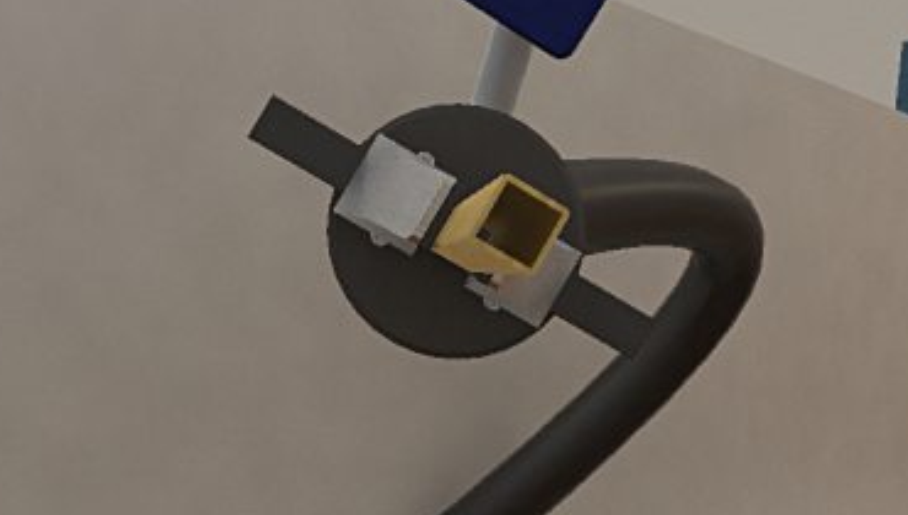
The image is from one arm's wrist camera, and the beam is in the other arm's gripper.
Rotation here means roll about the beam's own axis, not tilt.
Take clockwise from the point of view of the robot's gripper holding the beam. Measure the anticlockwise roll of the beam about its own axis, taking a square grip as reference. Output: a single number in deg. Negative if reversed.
-0.2
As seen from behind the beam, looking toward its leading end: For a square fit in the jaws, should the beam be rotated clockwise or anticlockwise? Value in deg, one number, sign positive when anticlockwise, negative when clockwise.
0.2
